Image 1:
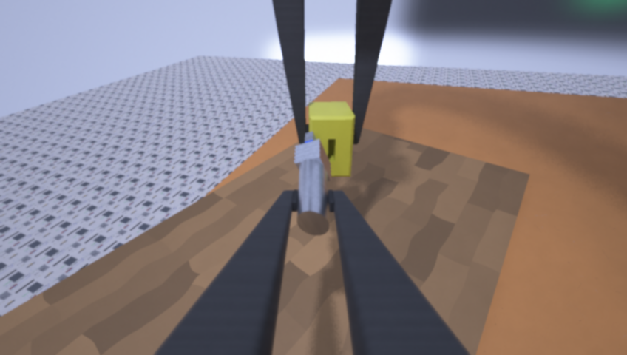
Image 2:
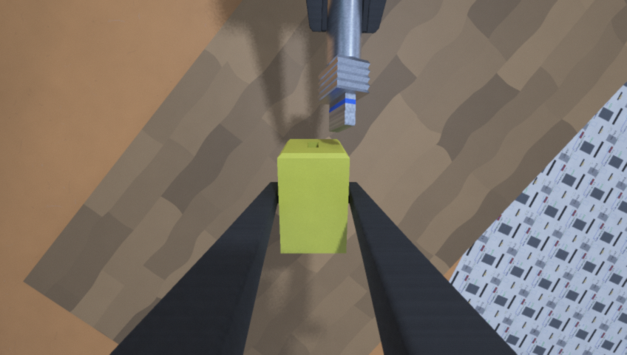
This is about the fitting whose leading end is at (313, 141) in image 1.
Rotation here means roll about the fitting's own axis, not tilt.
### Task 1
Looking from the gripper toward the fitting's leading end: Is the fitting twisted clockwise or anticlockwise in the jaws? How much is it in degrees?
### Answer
20° anticlockwise
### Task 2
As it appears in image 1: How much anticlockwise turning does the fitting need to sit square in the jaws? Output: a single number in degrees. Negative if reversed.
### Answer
-20
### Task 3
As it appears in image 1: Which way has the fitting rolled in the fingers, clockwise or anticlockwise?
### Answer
Anticlockwise
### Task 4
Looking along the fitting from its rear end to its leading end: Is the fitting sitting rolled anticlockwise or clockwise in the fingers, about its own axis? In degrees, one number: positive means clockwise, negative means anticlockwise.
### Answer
-20
